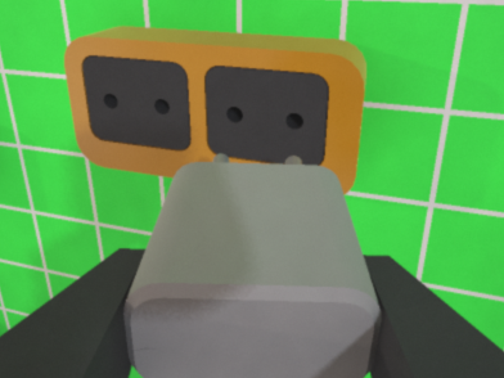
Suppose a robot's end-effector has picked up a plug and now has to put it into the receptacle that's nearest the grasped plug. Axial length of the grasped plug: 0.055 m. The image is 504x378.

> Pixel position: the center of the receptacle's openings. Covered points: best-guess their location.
(264, 117)

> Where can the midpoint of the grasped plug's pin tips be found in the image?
(257, 161)

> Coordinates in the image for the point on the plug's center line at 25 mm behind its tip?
(255, 219)

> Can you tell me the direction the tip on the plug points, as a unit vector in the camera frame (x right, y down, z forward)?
[0.00, -0.36, 0.93]

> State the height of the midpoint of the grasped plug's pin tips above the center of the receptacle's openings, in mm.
20.3

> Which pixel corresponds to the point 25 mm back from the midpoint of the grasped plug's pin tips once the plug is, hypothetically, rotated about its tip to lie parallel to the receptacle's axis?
(225, 215)

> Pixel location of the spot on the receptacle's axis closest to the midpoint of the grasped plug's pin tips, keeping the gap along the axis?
(244, 145)

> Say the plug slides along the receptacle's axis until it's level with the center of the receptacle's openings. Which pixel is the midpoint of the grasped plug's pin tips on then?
(274, 131)

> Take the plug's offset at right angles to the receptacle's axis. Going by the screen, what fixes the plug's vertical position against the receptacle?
Bring it higher

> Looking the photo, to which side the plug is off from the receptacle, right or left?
Right

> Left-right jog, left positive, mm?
3.5 mm

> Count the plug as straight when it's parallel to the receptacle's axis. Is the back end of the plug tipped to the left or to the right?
right

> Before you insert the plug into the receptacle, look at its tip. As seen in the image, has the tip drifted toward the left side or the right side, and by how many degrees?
The left side, 15 degrees
